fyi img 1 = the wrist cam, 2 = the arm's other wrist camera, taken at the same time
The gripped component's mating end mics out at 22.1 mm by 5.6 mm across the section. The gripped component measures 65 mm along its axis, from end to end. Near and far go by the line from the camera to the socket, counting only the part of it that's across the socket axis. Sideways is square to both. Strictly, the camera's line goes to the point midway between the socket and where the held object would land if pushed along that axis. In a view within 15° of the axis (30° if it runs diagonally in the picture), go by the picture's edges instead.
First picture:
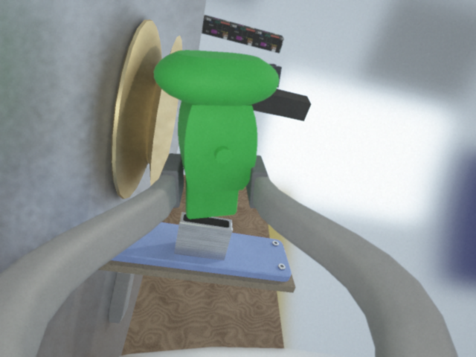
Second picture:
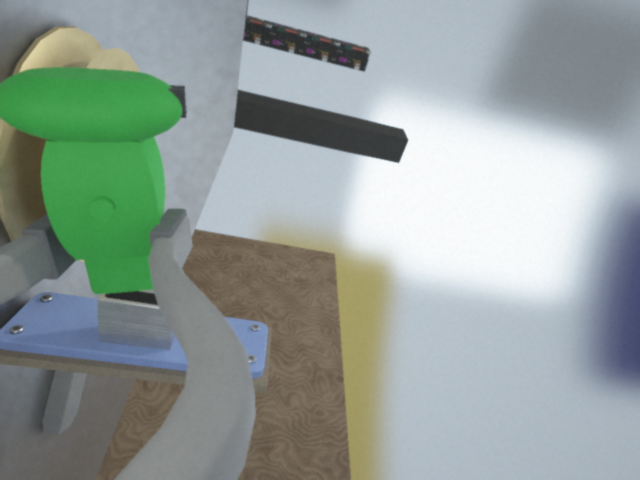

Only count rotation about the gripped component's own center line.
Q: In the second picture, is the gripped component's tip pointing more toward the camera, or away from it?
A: Away
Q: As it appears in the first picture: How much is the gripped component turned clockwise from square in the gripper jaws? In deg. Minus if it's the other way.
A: -12
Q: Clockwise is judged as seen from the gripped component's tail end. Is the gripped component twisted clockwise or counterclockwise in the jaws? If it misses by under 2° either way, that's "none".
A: Counterclockwise
